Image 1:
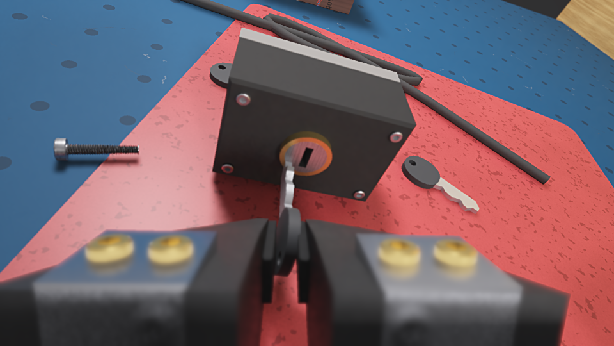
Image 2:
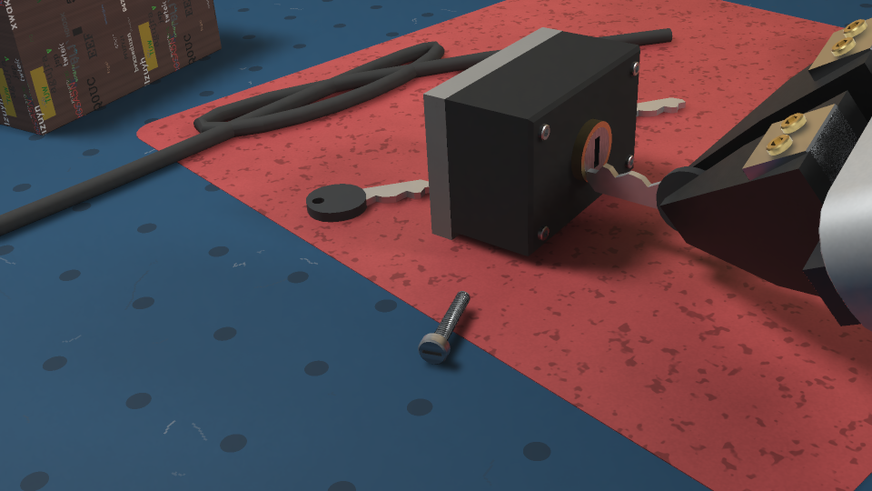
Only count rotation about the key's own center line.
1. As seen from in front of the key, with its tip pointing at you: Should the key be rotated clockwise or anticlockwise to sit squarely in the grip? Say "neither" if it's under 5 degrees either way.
Clockwise
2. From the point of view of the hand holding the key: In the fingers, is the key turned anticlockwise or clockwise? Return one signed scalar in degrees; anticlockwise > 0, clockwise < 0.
-14
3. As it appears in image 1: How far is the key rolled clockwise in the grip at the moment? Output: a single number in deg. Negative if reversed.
14
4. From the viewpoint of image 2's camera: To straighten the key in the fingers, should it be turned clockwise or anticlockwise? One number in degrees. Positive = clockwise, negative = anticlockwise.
-14
